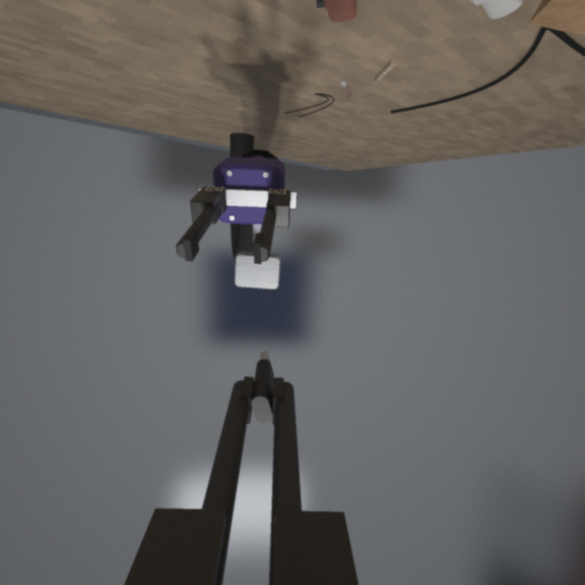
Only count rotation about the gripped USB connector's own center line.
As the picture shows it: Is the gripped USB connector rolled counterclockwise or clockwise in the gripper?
counterclockwise
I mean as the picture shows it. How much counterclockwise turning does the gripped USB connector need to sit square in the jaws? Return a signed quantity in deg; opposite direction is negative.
-16
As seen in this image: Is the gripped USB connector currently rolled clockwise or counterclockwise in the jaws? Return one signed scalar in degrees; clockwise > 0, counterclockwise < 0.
-16
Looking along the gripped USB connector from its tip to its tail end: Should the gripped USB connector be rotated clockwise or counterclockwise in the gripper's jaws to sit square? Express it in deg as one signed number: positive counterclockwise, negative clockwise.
16
